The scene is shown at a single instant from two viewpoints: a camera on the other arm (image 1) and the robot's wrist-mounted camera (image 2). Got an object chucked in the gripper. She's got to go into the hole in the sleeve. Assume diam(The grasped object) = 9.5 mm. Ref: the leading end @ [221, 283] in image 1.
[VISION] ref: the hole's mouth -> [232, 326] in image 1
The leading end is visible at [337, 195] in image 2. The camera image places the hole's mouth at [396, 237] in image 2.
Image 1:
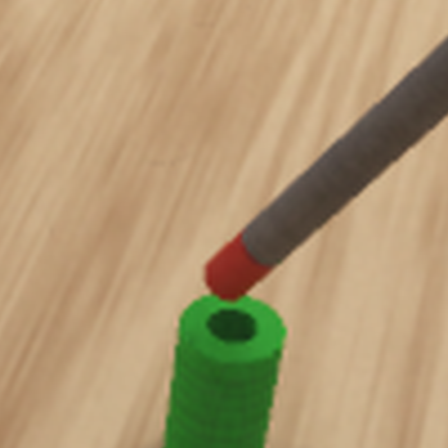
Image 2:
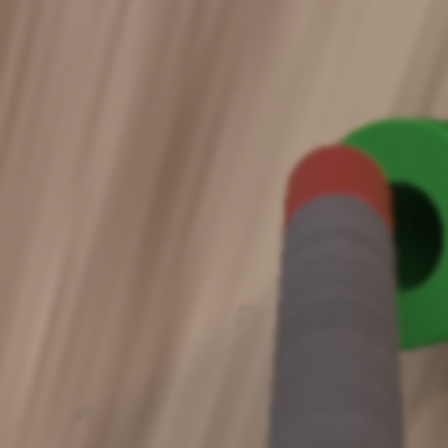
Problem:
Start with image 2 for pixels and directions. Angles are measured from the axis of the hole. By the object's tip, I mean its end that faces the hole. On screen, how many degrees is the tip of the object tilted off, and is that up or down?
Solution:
18°, up
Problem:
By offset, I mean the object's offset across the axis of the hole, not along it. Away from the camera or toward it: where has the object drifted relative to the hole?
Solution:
Away from it
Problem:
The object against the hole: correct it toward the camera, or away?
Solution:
toward the camera
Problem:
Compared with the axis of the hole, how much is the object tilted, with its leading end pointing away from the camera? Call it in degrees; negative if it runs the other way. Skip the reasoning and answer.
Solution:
24
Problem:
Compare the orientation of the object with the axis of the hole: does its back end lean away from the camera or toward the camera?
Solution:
toward
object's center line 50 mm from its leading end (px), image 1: [385, 133]
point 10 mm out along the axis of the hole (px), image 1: [239, 286]
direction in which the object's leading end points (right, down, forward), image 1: [-0.45, 0.45, 0.77]
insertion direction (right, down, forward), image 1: [-0.02, 0.72, 0.70]
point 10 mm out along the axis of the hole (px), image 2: [351, 242]
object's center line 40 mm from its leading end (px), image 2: [336, 374]
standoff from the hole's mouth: 7.7 mm
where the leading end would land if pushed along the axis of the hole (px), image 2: [372, 193]
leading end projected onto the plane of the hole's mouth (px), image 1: [216, 313]
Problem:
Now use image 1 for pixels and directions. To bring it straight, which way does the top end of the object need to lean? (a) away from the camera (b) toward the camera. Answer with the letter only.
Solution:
a
